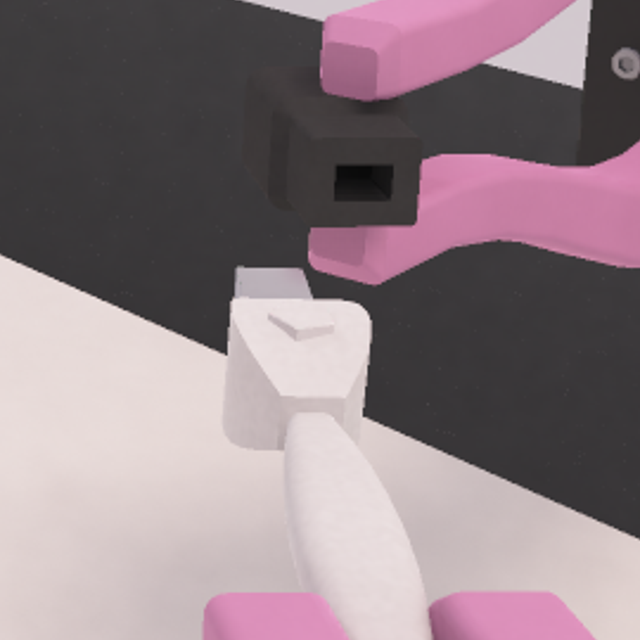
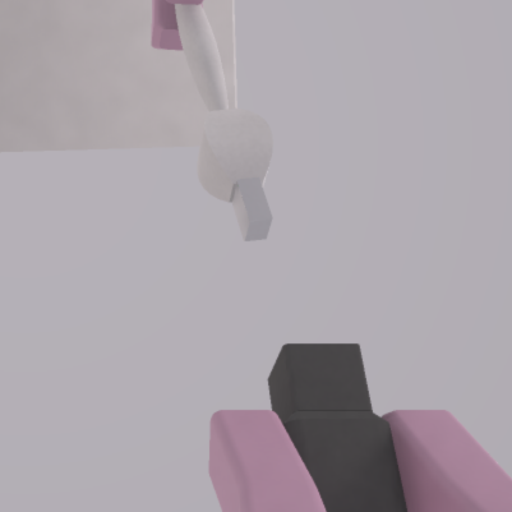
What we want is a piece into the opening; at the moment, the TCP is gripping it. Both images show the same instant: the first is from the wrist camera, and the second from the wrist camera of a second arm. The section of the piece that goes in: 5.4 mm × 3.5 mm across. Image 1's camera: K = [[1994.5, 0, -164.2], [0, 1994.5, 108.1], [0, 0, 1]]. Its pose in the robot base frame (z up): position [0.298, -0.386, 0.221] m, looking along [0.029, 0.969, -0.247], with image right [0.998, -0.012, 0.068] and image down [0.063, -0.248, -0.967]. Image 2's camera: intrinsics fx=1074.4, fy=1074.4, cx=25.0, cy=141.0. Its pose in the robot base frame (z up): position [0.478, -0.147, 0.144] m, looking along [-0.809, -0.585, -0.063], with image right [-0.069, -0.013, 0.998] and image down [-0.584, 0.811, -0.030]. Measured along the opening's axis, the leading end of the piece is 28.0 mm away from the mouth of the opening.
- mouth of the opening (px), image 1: (363, 182)
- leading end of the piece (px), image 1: (267, 285)
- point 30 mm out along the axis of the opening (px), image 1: (460, 290)
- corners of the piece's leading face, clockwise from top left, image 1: (236, 266), (302, 267), (298, 305), (232, 303)
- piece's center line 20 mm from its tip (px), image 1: (306, 410)
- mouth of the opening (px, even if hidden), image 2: (312, 363)
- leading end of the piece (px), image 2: (258, 230)
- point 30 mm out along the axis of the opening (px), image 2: (278, 159)
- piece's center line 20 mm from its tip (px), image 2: (225, 128)
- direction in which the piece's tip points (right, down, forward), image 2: [0.12, 0.76, -0.63]
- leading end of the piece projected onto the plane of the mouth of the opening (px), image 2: (285, 411)
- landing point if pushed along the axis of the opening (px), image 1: (203, 185)
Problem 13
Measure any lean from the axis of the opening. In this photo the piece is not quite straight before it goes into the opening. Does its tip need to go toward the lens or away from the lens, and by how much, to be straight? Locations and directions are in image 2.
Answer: Away from the lens, 2°
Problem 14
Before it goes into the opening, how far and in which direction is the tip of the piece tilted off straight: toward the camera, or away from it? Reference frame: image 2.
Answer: 2° toward the camera
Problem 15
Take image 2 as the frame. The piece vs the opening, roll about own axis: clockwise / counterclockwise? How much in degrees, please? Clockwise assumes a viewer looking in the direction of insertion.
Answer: 0°
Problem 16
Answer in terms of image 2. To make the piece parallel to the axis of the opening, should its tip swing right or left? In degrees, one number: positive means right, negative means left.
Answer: -8
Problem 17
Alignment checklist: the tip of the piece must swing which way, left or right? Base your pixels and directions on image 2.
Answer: left
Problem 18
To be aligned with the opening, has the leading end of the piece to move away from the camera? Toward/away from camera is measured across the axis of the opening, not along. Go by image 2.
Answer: no
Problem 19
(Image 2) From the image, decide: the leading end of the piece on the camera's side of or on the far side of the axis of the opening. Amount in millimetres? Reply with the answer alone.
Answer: 14.9 mm to the far side
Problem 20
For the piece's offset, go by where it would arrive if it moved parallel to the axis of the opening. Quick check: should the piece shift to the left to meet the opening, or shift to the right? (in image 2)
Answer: It should shift to the right.
